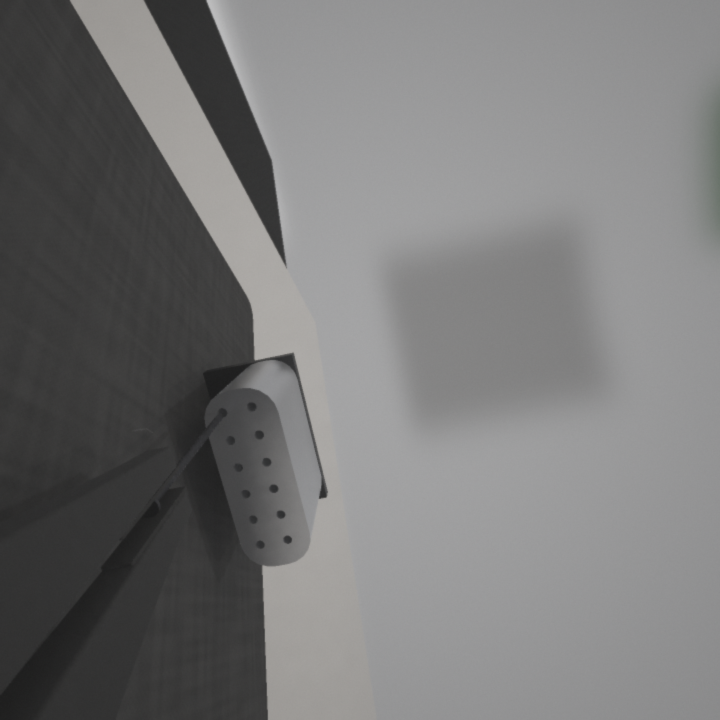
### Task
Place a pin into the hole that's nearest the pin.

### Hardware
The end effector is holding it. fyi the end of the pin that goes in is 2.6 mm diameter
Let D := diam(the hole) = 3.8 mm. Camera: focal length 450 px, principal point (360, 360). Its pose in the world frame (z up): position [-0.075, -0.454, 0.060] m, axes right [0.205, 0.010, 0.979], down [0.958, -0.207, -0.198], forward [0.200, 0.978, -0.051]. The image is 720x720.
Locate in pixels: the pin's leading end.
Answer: (222, 413)

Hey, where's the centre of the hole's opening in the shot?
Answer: (222, 412)

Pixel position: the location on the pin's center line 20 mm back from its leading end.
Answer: (205, 435)

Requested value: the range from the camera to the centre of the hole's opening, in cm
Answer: 18.0 cm

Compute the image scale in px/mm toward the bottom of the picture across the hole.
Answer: 2.5

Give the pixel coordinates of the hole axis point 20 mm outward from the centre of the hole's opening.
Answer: (204, 432)

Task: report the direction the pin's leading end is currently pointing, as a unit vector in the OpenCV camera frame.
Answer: [0.00, -0.25, 0.97]

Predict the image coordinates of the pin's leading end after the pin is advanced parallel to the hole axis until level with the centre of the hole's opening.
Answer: (223, 412)

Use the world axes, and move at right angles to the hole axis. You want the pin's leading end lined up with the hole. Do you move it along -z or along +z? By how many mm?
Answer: 0.5 mm -z

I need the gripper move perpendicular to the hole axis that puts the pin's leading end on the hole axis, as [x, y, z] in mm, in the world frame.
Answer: [0.0, 0.0, -0.5]

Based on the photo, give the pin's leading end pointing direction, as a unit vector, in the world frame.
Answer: [-0.05, 1.00, 0.00]

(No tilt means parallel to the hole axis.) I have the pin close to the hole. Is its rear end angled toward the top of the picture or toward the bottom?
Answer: Bottom

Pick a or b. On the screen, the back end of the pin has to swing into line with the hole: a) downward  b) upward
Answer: b
